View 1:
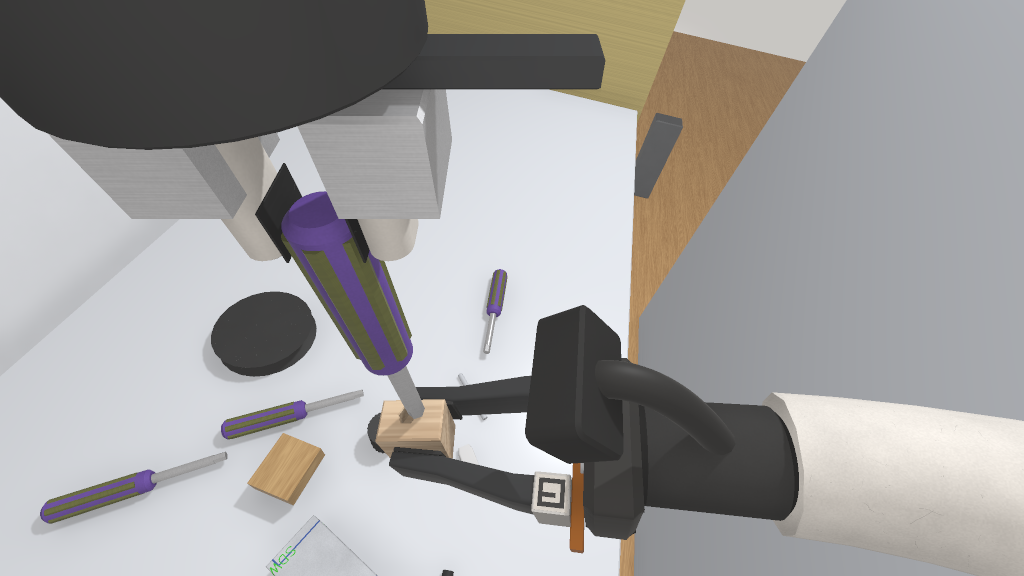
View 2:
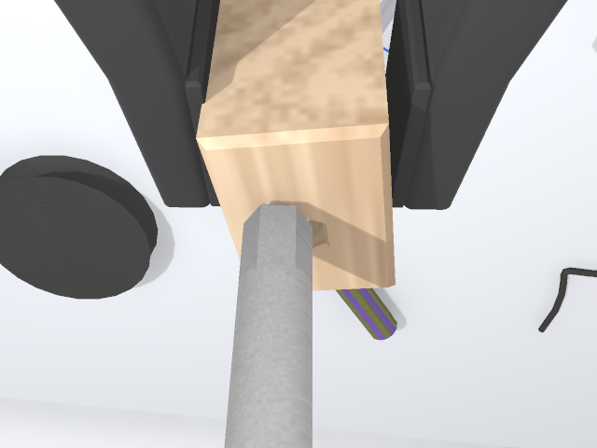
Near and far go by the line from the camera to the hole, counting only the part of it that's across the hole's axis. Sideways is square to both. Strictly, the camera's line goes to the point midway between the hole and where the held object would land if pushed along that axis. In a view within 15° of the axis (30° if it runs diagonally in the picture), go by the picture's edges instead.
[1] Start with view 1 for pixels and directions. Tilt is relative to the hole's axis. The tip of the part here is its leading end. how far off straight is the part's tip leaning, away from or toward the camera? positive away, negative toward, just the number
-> +3°
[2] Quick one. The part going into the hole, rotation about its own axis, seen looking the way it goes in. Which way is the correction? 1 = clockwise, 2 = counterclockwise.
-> 1
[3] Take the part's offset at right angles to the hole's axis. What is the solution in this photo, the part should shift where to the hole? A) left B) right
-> A
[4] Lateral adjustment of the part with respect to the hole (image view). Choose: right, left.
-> Left
